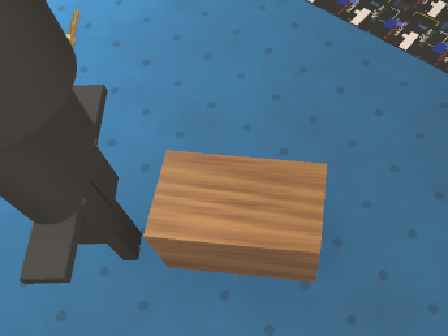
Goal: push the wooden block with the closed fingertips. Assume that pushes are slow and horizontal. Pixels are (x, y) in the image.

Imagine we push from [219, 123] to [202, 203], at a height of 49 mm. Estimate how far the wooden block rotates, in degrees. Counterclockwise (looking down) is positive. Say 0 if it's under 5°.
33
